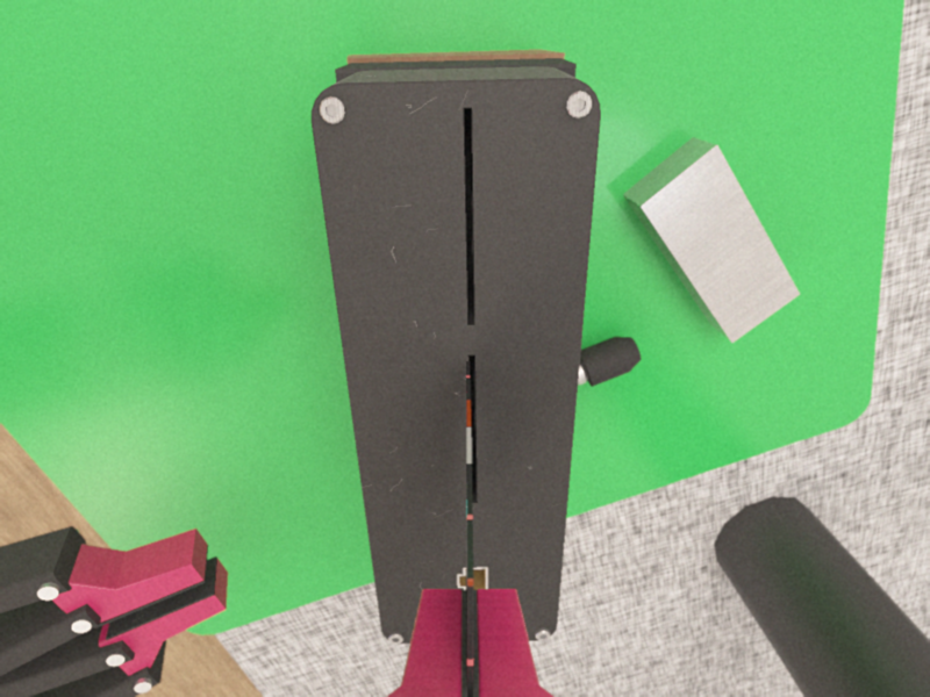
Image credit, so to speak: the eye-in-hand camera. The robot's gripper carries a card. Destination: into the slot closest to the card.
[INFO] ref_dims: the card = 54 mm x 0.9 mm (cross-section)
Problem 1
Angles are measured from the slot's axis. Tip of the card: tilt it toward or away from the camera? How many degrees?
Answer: Toward, 9°
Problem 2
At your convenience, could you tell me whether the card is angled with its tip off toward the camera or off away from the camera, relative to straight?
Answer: Away
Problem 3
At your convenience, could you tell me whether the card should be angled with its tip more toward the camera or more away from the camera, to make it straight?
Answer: Toward
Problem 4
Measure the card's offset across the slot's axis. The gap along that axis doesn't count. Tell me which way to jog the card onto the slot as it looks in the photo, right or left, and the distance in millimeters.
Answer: Right, 1.7 millimeters
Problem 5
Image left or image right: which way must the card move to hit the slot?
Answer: Image right
